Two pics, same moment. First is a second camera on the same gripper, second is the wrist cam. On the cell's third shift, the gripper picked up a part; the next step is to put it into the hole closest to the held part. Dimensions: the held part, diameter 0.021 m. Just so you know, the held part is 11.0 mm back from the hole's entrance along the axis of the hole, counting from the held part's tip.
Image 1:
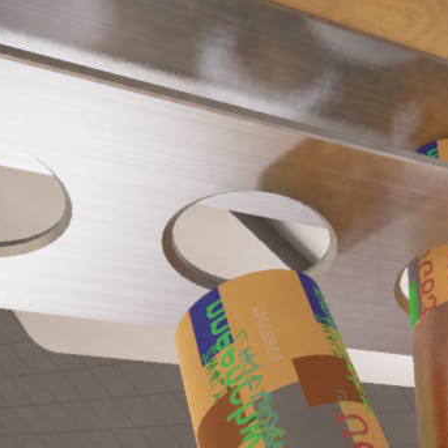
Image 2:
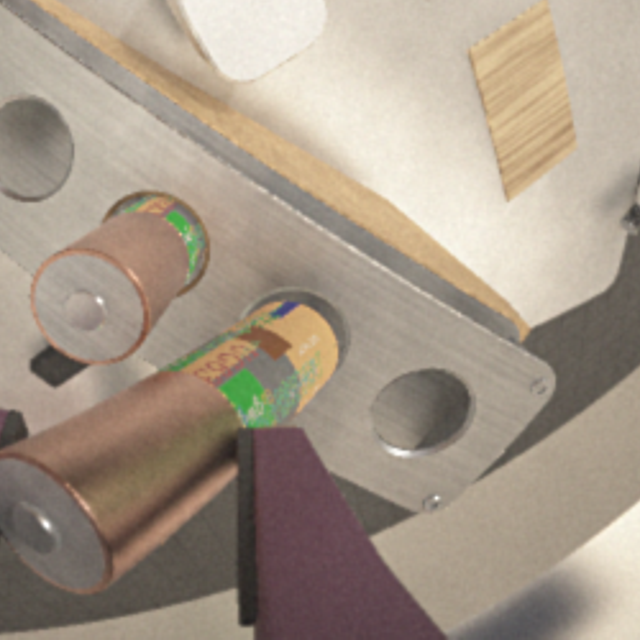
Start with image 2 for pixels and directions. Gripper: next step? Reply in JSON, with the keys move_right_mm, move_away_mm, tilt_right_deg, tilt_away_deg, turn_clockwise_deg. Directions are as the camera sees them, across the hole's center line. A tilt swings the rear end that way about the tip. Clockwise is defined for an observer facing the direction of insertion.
{"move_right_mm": 0.3, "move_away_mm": 3.2, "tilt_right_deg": 21, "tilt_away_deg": 1, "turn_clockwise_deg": 0}
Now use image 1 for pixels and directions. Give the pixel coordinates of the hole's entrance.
(252, 247)
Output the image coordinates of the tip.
(251, 318)
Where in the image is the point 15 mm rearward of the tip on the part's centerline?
(279, 402)
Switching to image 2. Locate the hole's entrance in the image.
(292, 339)
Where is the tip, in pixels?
(290, 347)
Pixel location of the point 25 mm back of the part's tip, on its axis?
(231, 395)
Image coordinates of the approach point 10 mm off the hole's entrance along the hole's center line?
(290, 358)
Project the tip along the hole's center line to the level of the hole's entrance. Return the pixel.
(292, 327)
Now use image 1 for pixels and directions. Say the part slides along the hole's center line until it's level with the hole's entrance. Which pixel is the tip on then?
(260, 259)
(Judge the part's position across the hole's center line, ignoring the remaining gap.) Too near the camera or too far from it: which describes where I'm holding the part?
Too far from it.
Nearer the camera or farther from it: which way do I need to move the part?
Nearer the camera.
